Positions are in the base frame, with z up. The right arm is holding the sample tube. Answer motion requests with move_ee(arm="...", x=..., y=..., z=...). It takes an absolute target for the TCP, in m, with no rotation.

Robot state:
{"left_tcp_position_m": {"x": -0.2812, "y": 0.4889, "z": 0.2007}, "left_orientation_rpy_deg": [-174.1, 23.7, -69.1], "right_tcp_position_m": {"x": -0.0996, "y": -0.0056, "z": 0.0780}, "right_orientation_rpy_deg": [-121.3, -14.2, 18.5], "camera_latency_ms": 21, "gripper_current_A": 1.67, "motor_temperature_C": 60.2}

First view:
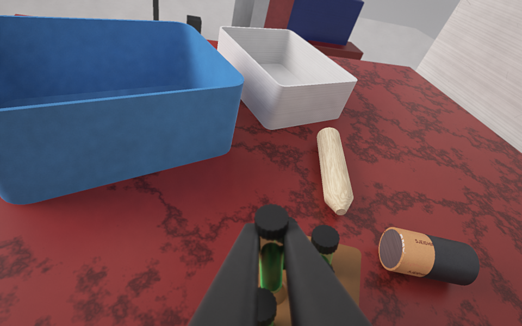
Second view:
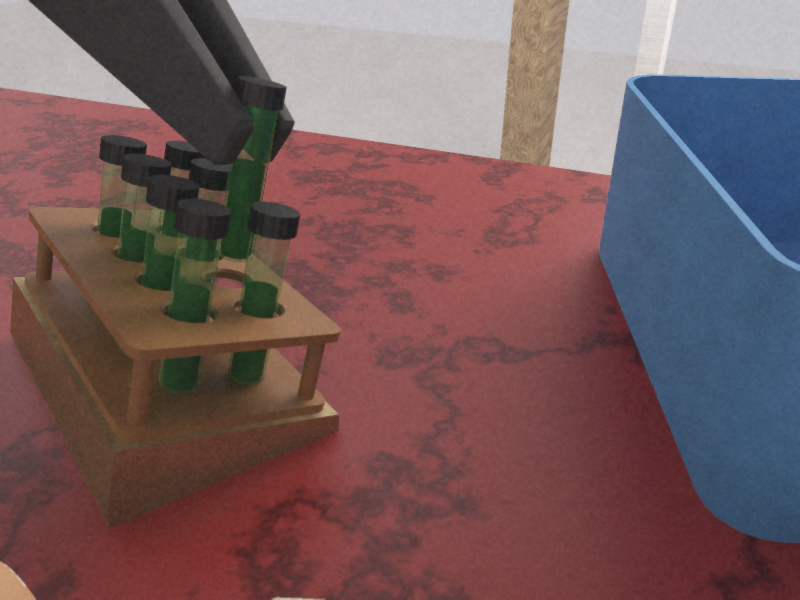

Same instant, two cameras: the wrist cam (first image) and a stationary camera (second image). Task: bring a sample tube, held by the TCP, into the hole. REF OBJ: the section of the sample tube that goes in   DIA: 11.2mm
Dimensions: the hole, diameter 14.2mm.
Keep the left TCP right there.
move_ee(arm="left", x=-0.2812, y=0.4889, z=0.2007)
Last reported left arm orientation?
[-174.1, 23.7, -69.1]
